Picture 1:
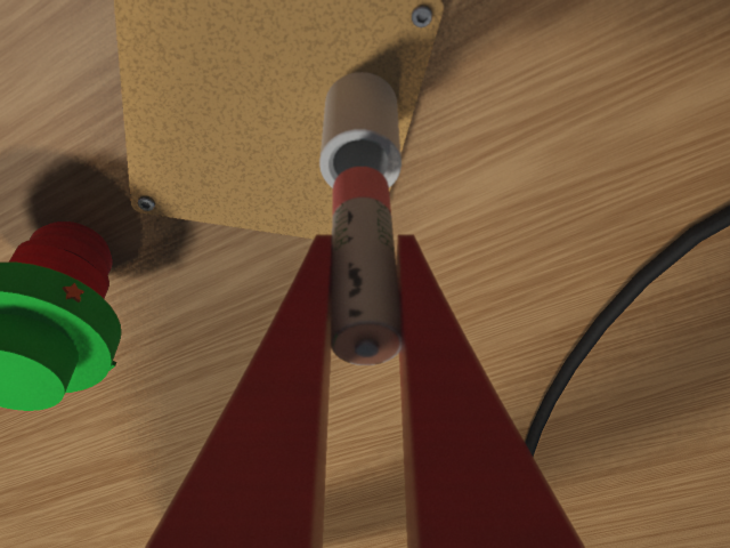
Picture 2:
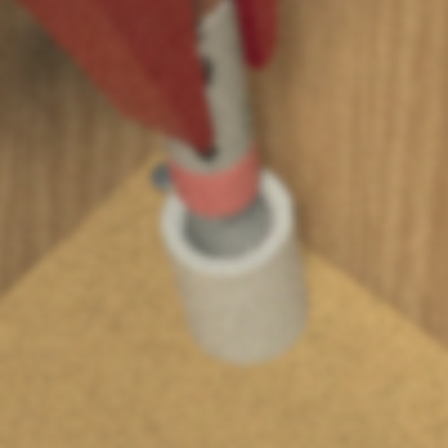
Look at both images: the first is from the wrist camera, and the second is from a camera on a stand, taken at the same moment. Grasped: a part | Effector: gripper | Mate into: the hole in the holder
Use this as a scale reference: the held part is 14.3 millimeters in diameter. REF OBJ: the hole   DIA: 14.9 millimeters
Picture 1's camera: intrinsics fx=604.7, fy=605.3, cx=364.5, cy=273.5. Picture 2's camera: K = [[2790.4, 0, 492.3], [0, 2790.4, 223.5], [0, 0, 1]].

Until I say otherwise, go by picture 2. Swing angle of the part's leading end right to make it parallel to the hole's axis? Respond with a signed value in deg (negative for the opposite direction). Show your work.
Leading end at [217, 181]
10 mm back along its center line: [211, 146]
If it were straight, that would be at [209, 147]
The difference has a component of 1.6 px right
At about 6.3 px/mm, that's 1.6 / 6.3 = 0.3 mm
Its back end leans asin(0.3 / 10) = 2° that way, so its leading end points left
Final answer: 2

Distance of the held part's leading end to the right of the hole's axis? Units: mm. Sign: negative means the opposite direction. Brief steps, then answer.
Leading end at [217, 181], hole at [226, 215]
Gap along the axis ≈ 10.2 mm
Pushed straight in, it lands at [225, 214]
Its miss has a component of 0.7 px left
Scale that way ≈ 6.07 px/mm
Offset = 0.7 / 6.07 = 0.1 mm
Final answer: -0.1

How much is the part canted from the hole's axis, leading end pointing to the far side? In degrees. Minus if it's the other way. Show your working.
Leading end at [217, 181]
10 mm back along its center line: [211, 146]
If it were straight, that would be at [209, 147]
The difference has a component of 0.9 px to the far side
At about 5.18 px/mm, that's 0.9 / 5.18 = 0.2 mm
Its back end leans asin(0.2 / 10) = 1° that way, so its leading end points to the near side
Final answer: -1
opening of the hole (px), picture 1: [360, 165]
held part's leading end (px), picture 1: [360, 188]
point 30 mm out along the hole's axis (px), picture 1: [359, 241]
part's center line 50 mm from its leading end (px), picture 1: [367, 345]
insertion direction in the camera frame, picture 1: [0.00, -0.71, 0.70]
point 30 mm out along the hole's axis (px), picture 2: [202, 113]
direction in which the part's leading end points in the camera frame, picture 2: [0.02, 0.55, 0.84]
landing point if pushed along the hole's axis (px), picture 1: [360, 165]
